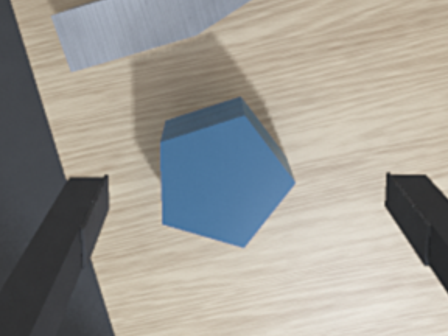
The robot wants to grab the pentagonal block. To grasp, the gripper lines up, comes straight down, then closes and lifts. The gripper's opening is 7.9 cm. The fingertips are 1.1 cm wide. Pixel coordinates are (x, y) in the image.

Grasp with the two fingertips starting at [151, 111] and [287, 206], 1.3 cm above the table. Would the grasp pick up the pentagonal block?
Yes.
